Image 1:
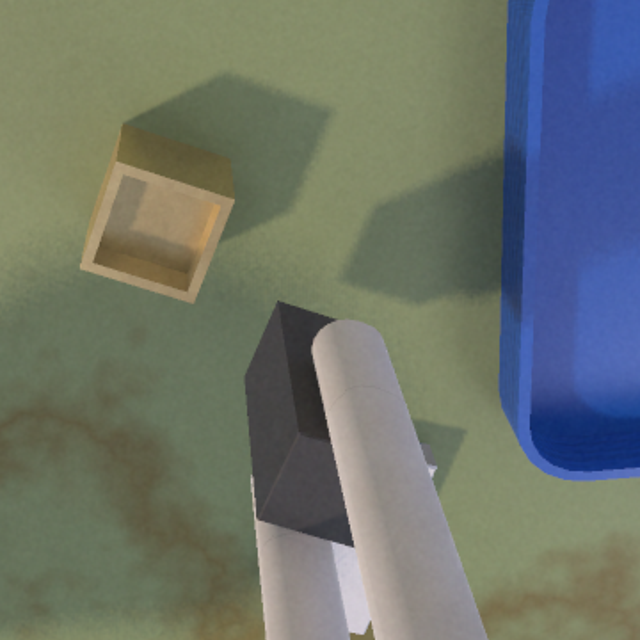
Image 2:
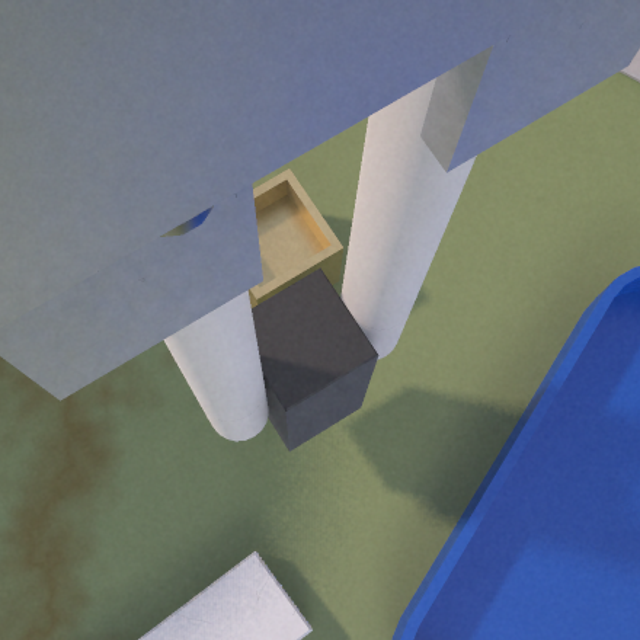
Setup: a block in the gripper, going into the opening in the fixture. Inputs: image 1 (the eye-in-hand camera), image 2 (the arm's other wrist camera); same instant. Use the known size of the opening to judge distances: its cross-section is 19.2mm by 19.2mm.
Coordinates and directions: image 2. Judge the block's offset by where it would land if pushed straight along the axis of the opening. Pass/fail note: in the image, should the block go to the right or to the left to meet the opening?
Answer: To the left
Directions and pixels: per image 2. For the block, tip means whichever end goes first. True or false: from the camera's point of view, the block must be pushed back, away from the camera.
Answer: True
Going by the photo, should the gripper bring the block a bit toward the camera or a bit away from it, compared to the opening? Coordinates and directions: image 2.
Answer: A bit away from the camera, 38.3 mm.
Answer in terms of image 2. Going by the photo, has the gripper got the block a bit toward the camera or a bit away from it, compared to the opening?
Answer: A bit toward the camera, 38.3 mm.
